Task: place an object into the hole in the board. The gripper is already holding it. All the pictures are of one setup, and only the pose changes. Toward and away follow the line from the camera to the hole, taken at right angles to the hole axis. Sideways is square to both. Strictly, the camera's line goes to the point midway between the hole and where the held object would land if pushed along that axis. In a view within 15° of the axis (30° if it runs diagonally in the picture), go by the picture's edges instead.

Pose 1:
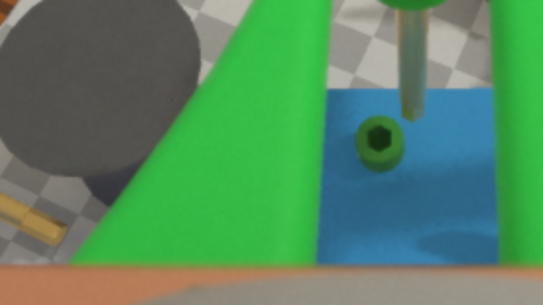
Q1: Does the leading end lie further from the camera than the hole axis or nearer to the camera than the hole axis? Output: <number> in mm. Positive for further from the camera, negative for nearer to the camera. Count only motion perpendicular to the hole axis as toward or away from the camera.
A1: 2.2
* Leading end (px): (412, 110)
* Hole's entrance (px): (379, 138)

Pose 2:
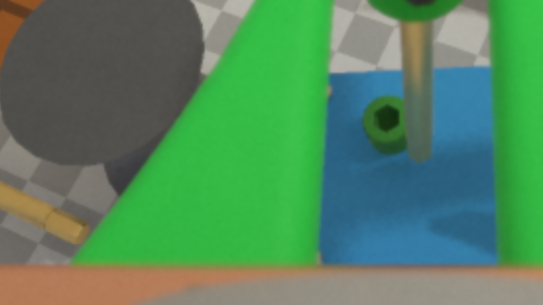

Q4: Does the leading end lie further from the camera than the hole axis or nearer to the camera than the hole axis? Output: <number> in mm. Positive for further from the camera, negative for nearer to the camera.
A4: -10.3
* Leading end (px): (419, 151)
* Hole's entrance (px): (386, 118)

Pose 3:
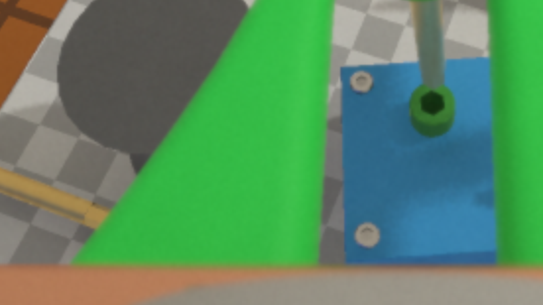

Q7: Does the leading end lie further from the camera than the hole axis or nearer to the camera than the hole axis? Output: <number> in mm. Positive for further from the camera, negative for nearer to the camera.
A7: -2.1
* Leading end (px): (433, 77)
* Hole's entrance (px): (432, 102)

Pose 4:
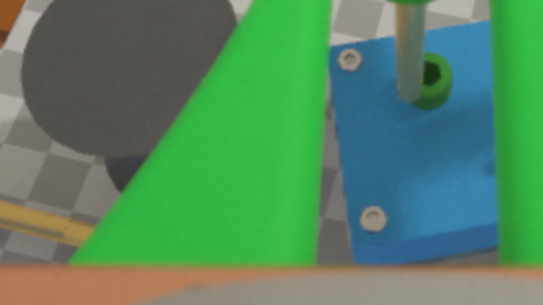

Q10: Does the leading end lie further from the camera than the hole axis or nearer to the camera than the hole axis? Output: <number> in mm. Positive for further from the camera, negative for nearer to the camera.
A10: -5.4
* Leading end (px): (409, 91)
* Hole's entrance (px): (428, 73)

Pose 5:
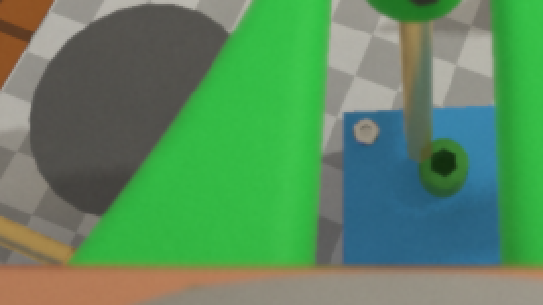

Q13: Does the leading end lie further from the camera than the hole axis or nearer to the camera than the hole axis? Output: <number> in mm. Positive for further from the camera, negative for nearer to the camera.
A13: 1.2
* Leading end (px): (419, 151)
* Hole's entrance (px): (443, 162)

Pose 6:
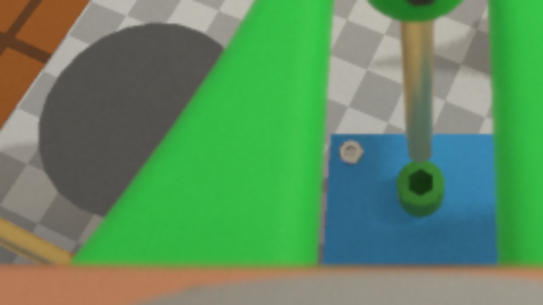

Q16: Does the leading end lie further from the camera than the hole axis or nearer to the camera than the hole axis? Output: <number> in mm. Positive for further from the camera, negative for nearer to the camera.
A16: 0.0
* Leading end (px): (419, 151)
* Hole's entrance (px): (420, 182)

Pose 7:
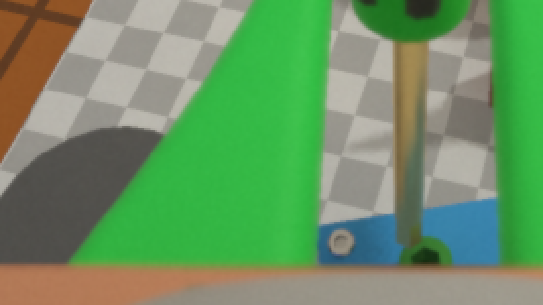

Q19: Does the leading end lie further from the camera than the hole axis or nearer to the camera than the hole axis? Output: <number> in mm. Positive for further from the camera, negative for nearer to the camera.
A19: 3.6
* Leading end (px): (408, 236)
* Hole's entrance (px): (425, 262)

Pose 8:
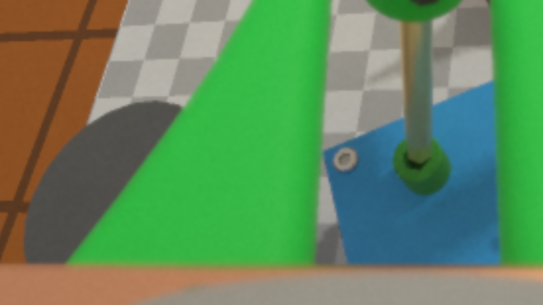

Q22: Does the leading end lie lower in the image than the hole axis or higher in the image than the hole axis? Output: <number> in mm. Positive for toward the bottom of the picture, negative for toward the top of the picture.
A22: -0.4
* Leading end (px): (419, 151)
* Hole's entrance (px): (416, 156)
